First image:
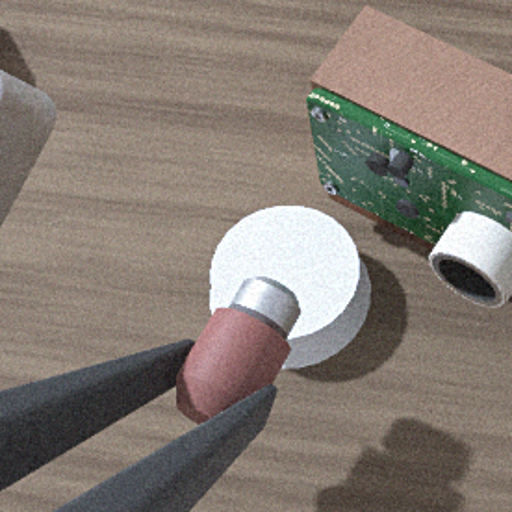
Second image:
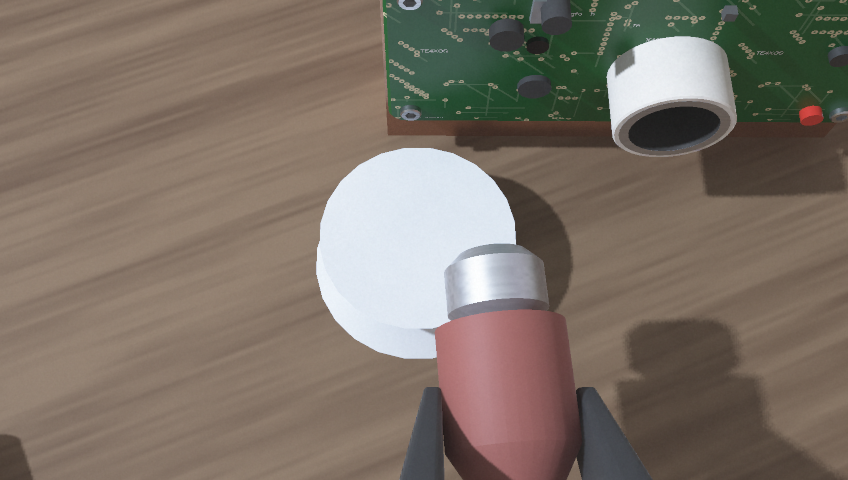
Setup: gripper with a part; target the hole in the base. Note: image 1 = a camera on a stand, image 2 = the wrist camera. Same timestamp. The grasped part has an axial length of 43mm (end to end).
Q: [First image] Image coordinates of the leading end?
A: (277, 289)
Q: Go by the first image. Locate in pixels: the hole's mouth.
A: (466, 280)
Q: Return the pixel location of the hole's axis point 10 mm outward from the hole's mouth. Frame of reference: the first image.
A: (449, 307)
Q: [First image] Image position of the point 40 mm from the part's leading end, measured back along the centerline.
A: (206, 410)
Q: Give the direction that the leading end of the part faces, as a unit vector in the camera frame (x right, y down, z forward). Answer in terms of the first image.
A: [0.43, -0.81, 0.39]
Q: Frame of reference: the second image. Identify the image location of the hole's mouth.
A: (673, 129)
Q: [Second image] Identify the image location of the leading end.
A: (492, 255)
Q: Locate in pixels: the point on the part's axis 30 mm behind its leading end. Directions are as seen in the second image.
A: (509, 415)
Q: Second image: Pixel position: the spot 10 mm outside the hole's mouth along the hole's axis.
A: (678, 170)
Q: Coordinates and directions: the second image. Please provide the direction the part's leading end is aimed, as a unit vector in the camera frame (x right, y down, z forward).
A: [-0.08, -0.94, 0.33]
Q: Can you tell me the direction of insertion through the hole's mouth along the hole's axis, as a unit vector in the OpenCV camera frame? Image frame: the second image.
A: [0.00, -0.93, 0.38]
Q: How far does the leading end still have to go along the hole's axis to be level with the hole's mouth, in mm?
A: 35 mm
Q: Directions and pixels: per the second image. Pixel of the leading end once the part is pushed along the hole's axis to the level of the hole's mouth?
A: (486, 97)
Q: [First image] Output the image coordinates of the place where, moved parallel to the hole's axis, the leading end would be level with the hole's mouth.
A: (342, 196)
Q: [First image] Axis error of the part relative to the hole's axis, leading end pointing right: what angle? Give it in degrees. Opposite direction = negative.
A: -5
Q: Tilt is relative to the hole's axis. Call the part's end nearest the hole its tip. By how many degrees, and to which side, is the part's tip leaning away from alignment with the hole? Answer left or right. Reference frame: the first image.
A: 5 degrees, left
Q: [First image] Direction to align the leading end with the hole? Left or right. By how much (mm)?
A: right, 44 mm
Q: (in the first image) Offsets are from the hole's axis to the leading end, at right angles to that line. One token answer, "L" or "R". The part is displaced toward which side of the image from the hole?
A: L
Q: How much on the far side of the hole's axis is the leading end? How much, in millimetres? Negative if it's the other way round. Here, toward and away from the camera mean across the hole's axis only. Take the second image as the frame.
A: -22
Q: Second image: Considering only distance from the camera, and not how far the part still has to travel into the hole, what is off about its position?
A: It is too close to the camera
